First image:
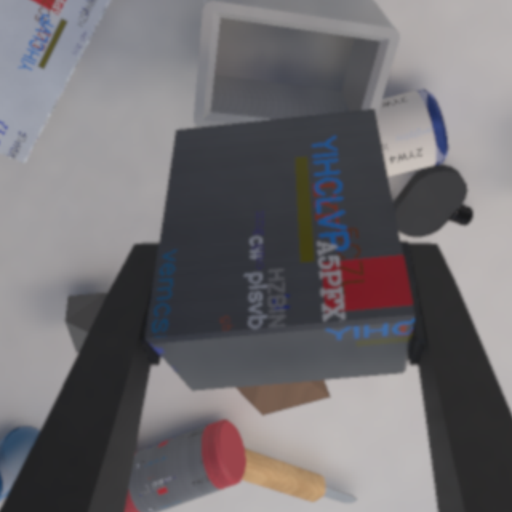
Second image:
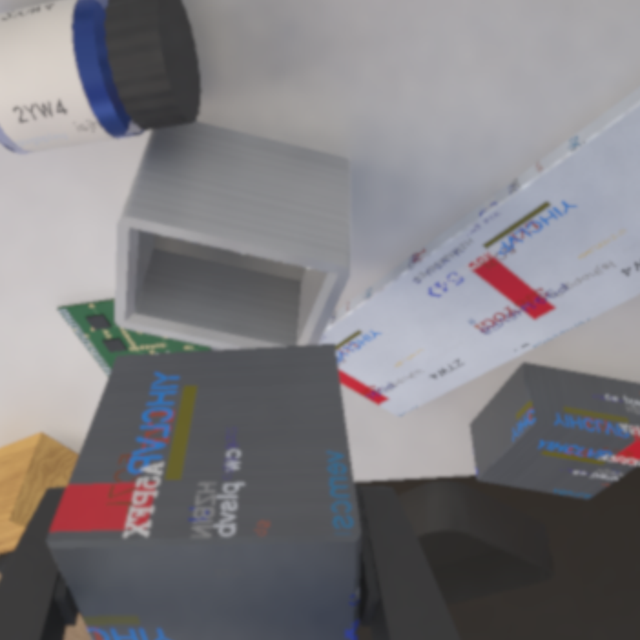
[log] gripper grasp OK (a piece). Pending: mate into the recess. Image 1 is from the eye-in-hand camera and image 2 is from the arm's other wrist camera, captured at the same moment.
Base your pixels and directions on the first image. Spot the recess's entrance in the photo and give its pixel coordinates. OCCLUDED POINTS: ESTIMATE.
(294, 80)
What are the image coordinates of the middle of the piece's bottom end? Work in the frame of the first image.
(282, 156)
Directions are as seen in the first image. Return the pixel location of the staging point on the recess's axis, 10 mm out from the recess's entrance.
(297, 95)
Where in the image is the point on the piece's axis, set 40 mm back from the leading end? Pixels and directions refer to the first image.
(287, 310)
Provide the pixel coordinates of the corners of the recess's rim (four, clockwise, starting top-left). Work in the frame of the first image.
(220, 19), (382, 43), (357, 131), (210, 115)
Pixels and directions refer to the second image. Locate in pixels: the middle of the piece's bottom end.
(231, 400)
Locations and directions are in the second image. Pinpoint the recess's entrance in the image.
(223, 299)
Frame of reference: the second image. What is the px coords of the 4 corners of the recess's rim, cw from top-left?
(137, 235), (327, 278), (295, 353), (132, 318)
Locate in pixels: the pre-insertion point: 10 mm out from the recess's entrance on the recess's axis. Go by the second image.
(218, 327)
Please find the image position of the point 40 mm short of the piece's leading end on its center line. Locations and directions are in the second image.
(216, 548)
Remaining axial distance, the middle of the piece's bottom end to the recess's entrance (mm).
34.9 mm
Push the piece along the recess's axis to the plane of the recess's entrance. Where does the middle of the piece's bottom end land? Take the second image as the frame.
(248, 290)
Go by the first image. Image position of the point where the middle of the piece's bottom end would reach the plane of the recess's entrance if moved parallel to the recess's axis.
(273, 93)
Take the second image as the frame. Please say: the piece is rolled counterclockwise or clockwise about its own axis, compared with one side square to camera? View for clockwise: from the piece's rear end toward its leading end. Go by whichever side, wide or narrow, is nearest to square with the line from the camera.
counterclockwise
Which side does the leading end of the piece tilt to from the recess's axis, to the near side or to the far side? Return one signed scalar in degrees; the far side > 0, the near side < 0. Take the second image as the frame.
+17
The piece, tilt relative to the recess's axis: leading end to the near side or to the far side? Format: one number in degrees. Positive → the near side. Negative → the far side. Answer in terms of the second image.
-17
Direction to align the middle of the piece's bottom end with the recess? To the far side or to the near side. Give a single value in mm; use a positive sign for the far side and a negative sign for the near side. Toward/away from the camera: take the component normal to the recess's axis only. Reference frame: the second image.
+4.9
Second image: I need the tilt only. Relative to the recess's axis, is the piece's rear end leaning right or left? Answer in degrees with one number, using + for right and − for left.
+1
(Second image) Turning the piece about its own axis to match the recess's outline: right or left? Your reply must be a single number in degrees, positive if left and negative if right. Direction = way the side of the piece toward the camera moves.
-18
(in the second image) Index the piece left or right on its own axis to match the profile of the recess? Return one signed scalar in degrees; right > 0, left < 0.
+18
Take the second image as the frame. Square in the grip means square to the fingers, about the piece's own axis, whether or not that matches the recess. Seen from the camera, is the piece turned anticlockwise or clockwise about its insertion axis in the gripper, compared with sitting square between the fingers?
Anticlockwise
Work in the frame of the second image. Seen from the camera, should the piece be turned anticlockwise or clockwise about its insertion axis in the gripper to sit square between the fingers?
Clockwise
